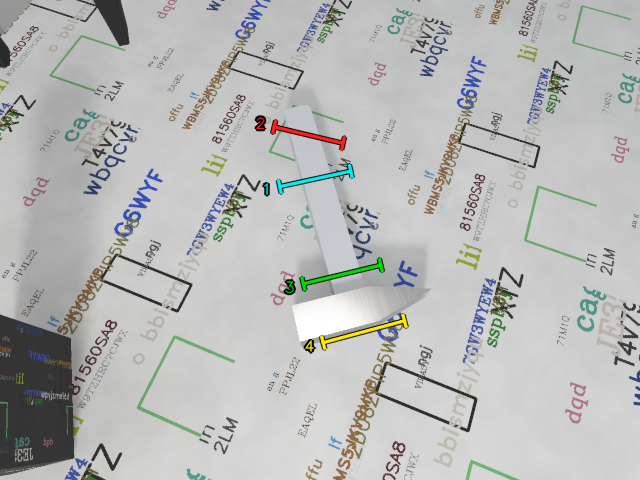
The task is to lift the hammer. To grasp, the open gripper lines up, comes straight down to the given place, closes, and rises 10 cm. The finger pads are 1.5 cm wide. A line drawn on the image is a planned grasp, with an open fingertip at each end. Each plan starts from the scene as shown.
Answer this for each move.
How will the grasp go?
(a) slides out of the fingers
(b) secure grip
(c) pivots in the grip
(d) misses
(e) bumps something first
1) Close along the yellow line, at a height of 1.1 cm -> e
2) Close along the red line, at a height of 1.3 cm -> c
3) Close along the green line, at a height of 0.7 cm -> b
